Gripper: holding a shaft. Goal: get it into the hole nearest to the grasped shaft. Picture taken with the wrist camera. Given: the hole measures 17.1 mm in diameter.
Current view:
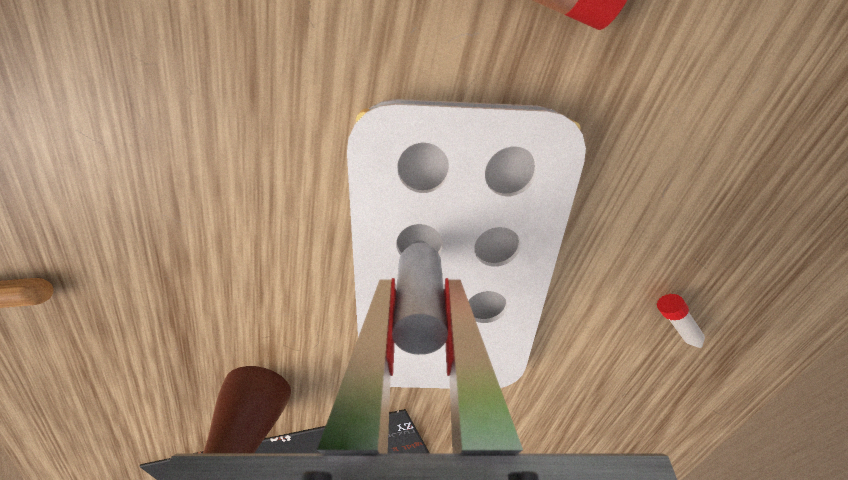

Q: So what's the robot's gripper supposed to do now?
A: It's lined up and straight, so push it straight in.
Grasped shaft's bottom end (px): (420, 249)
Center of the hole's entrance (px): (419, 244)
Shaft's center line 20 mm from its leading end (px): (420, 282)
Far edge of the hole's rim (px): (419, 263)
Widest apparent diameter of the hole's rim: 46 px
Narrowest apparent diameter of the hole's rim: 40 px
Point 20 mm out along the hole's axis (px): (419, 276)
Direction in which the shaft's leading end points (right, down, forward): [0.00, -0.50, 0.87]
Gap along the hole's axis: 0.0032 m
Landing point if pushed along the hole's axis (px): (419, 244)
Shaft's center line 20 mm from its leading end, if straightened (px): (420, 282)
